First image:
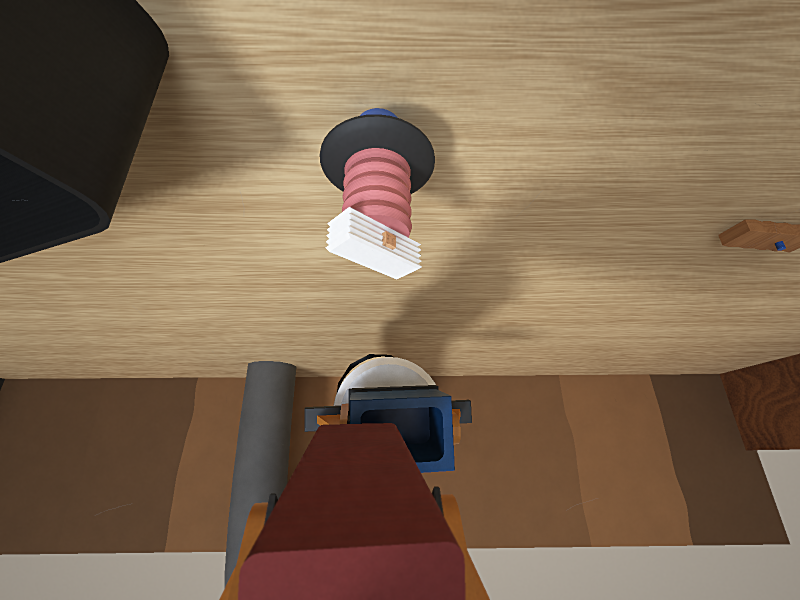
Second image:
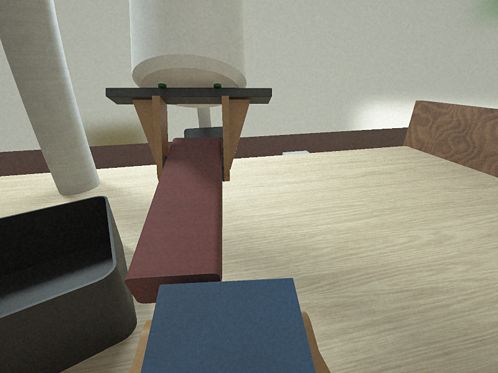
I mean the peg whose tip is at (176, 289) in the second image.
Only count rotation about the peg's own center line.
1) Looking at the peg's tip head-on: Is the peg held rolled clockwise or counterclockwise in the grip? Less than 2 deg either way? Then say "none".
none

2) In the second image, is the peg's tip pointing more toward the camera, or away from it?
toward

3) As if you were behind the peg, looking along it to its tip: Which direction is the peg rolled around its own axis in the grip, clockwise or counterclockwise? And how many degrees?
0 deg
